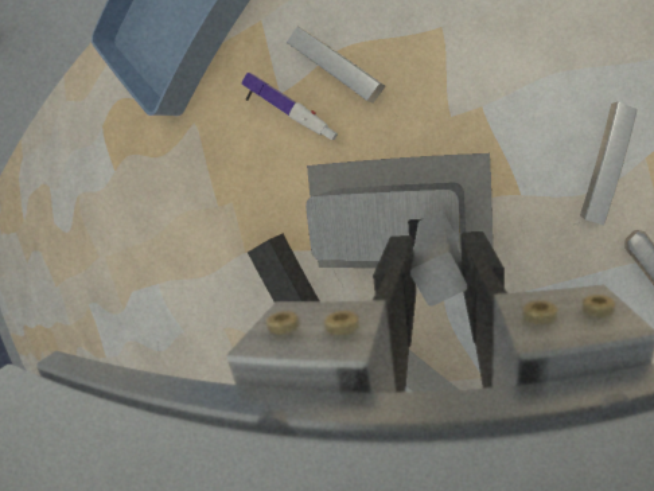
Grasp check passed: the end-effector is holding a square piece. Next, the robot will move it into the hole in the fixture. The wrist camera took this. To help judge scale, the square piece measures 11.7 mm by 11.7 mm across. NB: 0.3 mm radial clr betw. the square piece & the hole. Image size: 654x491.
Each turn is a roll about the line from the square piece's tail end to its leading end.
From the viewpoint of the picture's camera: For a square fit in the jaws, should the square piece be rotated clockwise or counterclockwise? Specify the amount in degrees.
24° clockwise
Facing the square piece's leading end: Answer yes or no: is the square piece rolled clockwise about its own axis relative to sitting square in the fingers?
Yes
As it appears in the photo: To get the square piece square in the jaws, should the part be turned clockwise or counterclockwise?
Clockwise
